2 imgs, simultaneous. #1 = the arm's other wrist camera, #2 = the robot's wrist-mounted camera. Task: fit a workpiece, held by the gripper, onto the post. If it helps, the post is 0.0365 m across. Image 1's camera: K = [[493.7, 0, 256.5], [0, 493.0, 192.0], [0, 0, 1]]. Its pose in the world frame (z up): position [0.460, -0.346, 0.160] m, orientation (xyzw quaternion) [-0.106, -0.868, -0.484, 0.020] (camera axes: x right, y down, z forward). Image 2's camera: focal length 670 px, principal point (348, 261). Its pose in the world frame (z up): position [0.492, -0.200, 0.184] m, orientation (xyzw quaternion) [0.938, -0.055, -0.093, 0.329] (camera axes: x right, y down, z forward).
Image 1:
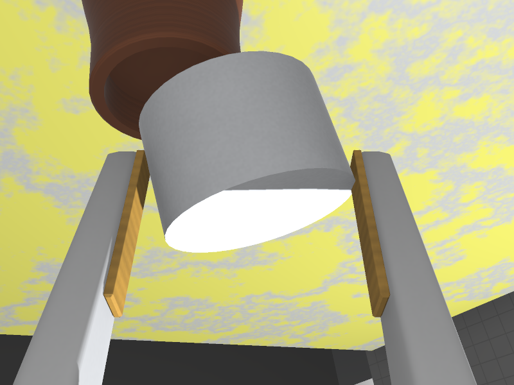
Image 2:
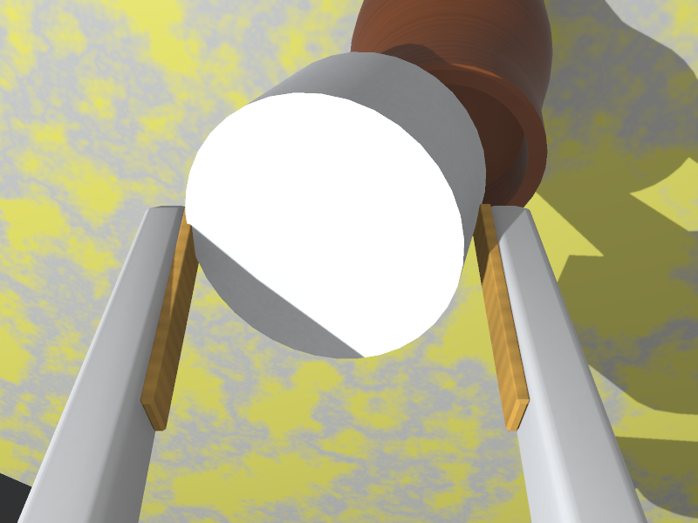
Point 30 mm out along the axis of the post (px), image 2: (437, 266)
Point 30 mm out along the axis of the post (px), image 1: (176, 205)
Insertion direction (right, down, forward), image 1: [-0.14, -0.84, 0.53]
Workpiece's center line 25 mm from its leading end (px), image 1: (259, 208)
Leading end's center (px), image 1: (229, 110)
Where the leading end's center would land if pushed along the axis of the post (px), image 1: (226, 92)
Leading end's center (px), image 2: (366, 172)
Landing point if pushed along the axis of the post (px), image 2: (370, 155)
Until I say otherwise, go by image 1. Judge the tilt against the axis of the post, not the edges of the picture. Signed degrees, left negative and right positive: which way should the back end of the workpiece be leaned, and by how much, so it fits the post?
-9°
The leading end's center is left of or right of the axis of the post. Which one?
Right
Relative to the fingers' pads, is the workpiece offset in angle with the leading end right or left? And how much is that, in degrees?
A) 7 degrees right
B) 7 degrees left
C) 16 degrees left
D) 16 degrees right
C
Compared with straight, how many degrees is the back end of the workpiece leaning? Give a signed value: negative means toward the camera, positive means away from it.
+10°
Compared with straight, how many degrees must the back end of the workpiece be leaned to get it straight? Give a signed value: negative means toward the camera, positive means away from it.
-10°
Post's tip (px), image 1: (170, 96)
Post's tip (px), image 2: (443, 161)
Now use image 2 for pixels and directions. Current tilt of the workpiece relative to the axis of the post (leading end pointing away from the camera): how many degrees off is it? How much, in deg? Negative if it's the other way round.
10
